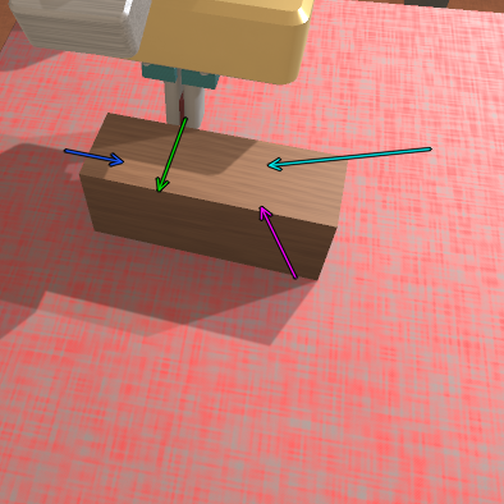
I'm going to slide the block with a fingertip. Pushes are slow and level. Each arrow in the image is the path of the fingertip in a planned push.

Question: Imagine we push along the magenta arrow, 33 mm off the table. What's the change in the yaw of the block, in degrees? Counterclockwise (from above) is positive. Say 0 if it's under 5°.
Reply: 21
